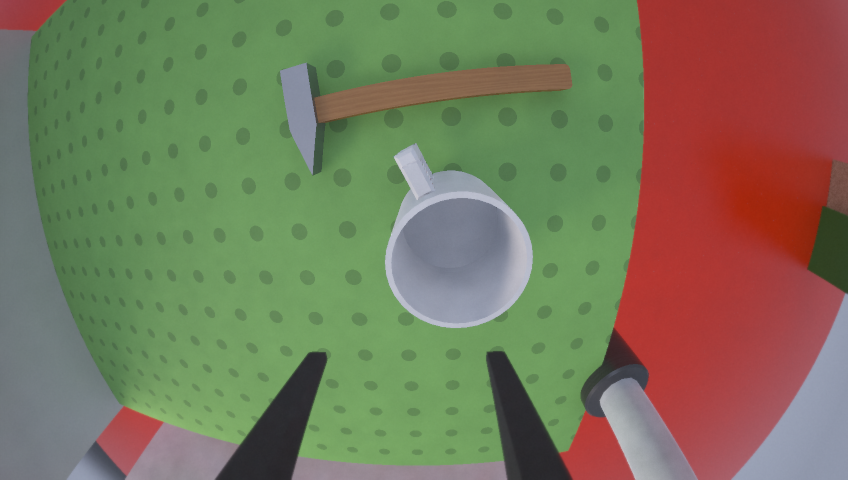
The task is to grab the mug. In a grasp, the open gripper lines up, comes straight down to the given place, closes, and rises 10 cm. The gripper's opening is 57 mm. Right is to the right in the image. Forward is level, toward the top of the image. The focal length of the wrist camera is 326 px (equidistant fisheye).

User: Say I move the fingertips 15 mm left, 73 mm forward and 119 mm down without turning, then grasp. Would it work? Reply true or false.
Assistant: false
